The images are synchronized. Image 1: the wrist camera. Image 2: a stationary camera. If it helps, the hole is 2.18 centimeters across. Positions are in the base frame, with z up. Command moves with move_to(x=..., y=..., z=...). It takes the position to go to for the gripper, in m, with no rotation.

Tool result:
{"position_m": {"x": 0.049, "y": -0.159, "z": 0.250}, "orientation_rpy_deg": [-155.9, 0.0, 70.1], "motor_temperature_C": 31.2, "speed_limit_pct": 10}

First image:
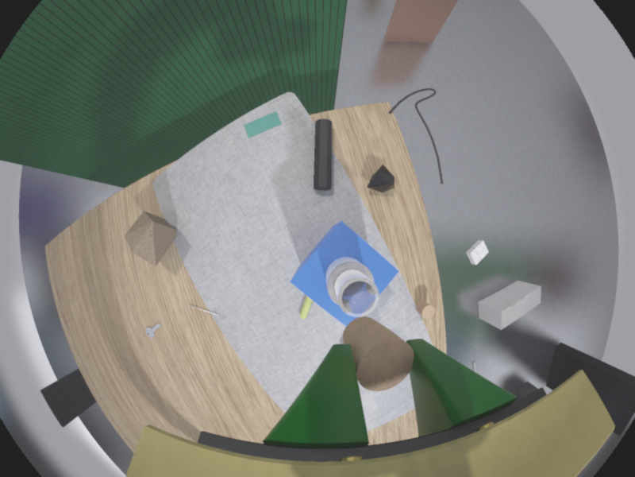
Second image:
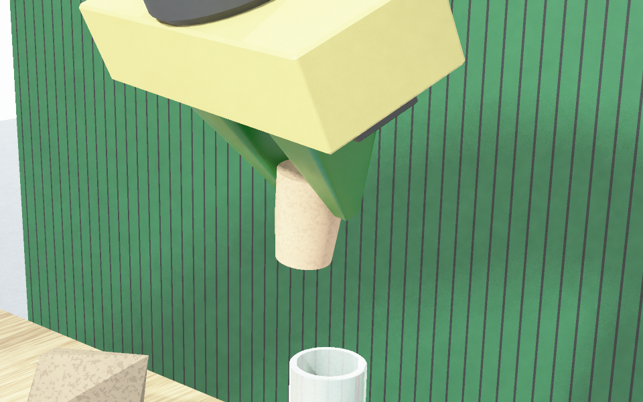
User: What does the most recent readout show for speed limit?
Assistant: 10%

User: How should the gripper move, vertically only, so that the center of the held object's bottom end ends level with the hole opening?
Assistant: move_to(x=0.049, y=-0.159, z=0.212)
